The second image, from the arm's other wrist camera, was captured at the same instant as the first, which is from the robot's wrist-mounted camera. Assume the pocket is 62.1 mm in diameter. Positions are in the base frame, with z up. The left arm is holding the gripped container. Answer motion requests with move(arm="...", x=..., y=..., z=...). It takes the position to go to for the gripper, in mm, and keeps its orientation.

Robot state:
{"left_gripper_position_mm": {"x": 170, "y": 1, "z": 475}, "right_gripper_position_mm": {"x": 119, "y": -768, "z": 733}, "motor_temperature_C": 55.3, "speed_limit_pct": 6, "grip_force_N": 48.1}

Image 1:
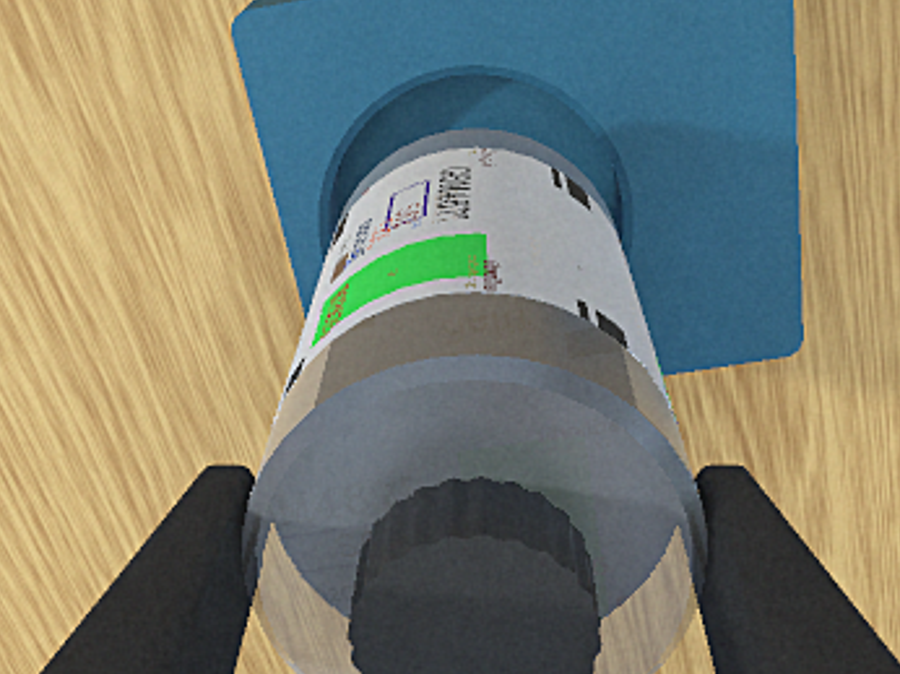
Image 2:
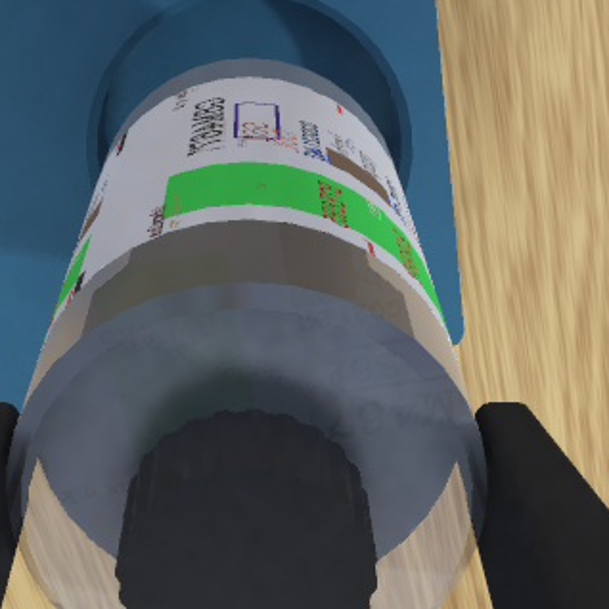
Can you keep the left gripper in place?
move(arm="left", x=170, y=1, z=475)
